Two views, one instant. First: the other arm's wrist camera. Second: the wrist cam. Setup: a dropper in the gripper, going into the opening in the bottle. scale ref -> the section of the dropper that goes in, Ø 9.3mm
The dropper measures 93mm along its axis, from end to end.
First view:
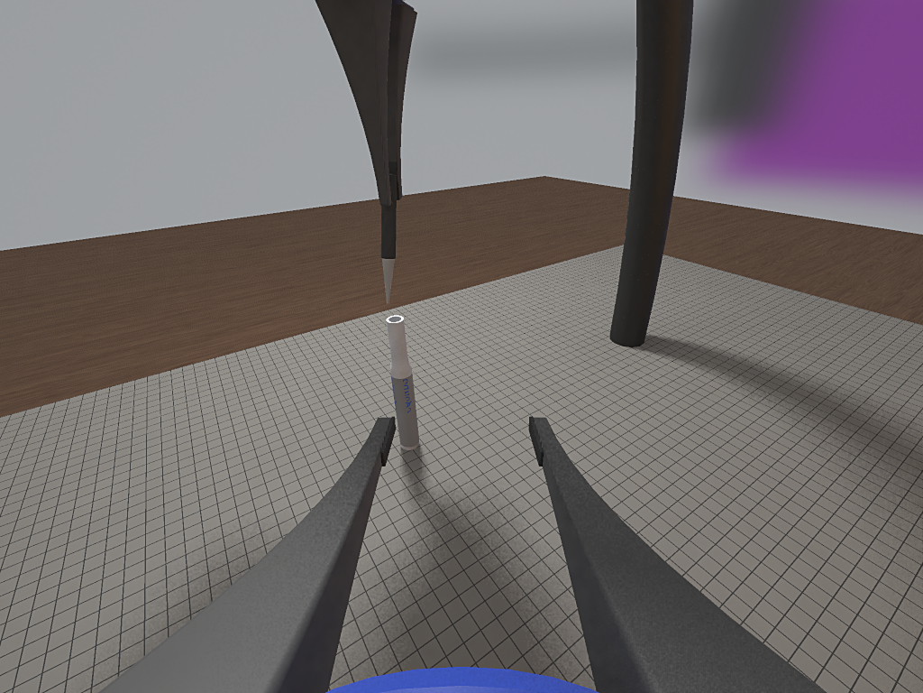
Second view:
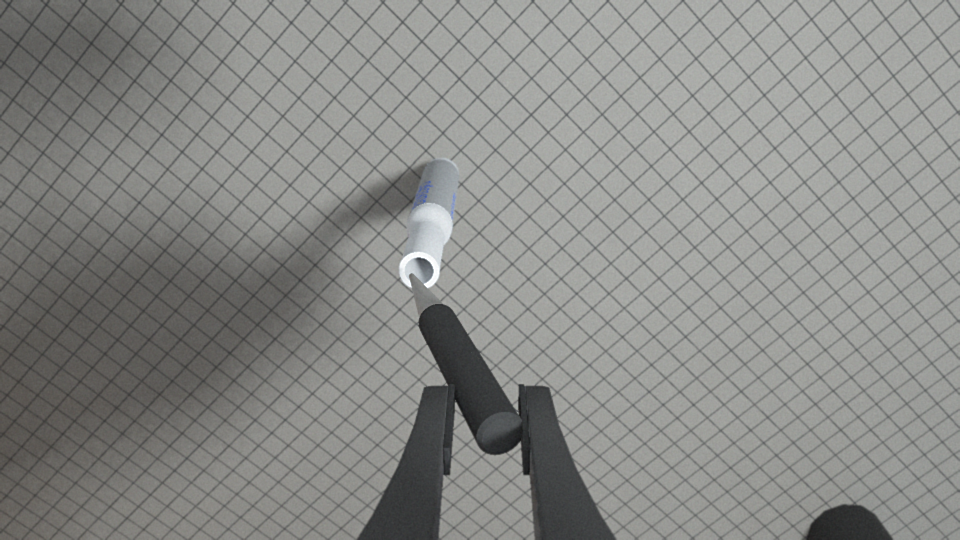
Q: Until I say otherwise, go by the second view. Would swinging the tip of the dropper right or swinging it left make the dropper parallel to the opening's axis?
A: Right
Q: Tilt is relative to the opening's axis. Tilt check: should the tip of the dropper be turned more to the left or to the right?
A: right
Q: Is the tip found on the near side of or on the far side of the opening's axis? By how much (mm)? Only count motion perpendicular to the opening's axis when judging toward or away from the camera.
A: 3.3 mm to the near side
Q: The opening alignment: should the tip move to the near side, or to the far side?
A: Far side
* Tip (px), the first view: (387, 303)
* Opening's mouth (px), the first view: (394, 319)
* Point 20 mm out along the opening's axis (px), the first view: (392, 295)
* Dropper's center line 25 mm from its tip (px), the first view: (388, 270)
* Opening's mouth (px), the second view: (419, 270)
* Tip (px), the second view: (411, 275)
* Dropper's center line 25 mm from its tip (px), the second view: (429, 307)
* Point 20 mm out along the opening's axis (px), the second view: (413, 293)
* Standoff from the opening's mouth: 13.8 mm
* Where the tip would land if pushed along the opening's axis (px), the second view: (415, 260)
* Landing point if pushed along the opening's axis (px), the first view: (390, 319)
